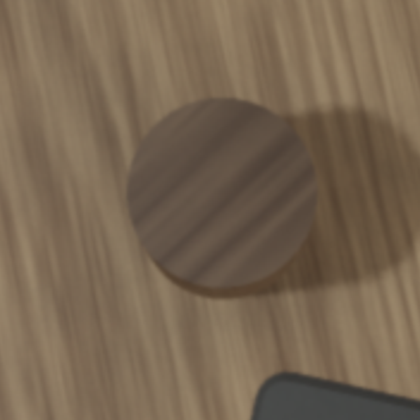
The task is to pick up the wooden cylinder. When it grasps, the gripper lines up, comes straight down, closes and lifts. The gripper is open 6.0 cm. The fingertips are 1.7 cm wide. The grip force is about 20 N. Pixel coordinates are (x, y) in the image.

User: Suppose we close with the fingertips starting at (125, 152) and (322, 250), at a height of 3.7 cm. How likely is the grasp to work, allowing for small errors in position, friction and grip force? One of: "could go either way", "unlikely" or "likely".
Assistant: likely
